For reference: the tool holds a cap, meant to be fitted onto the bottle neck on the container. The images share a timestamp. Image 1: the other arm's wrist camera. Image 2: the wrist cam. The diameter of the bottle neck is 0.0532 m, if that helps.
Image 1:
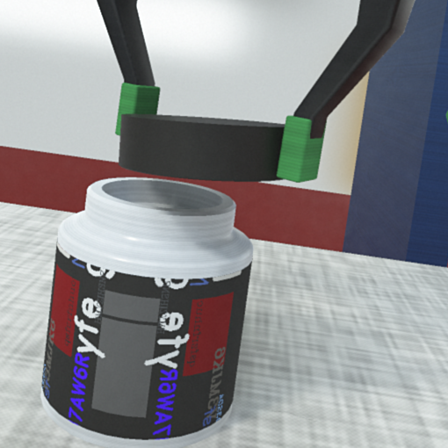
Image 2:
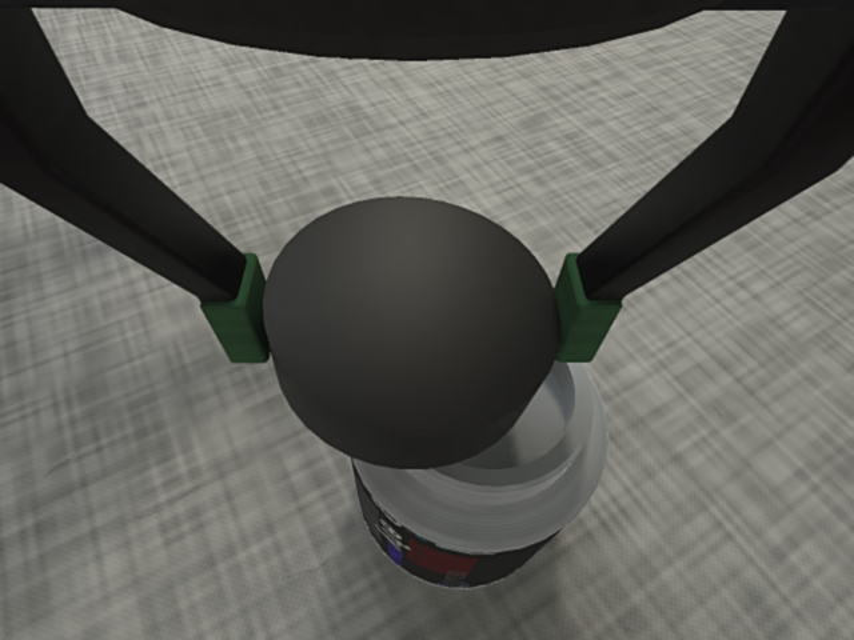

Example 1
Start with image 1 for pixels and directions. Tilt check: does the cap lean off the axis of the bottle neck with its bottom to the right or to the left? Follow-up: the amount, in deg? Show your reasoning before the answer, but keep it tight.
Bottom at (206, 168)
10 mm back along its center line: (208, 139)
If it were straight, that would be at (209, 139)
The difference has a component of 1.8 px to the left
At about 2.98 px/mm, that's 1.8 / 2.98 = 0.6 mm
Its top leans asin(0.6 / 10) = 3° that way, so its bottom points to the right
=> 3° right
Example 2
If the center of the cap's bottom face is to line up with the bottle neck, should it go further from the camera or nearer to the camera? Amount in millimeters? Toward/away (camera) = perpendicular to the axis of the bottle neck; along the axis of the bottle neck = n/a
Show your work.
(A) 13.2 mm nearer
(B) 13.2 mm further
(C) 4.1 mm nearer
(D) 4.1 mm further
Image 1: bottom at (206, 168), bottle neck at (163, 193)
Image 2: bottom at (408, 341), bottle neck at (484, 381)
Let g be the gap along the axis, d the offset away from image 1's camera, and s the offset to the right in image 1
s ≈ 13.8 mm
In image 1 it looks 9.7 mm out along the axis: 0.98 g + 0.21 d - 0.01 s = 9.7
In image 2 it looks -18.8 mm across the axis (right is positive): 0.82 d - 0.58 s = -18.8
Solving: g = 12.9 mm, d = -13.2 mm
=> B
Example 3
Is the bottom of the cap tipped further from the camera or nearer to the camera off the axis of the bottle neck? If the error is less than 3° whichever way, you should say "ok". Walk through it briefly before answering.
If it were straight, the cap would be seen about 81° from end-on
It's seen about 83° from end-on
Its top leans 83 - 81 = 2° further from the camera, so its bottom points nearer to the camera
=> ok
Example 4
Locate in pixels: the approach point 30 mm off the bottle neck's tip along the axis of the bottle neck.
(173, 110)
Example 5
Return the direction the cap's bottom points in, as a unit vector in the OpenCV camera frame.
[-0.07, 1.00, 0.04]
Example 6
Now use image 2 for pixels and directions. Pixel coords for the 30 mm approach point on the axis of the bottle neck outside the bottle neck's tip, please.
(507, 305)
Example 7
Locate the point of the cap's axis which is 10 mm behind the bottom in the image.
(412, 315)
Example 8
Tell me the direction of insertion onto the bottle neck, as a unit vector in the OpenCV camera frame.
[-0.03, 0.59, 0.81]
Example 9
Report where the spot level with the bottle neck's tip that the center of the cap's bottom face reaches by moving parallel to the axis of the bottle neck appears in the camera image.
(407, 370)
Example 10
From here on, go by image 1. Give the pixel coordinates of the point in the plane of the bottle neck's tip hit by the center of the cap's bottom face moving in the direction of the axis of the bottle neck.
(201, 206)
